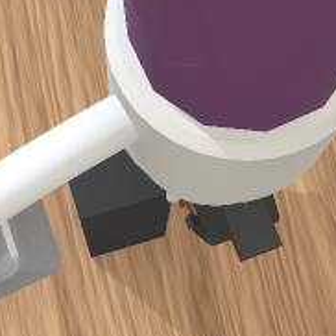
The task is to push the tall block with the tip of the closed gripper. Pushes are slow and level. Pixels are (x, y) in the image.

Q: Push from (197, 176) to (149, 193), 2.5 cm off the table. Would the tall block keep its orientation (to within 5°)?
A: Yes.
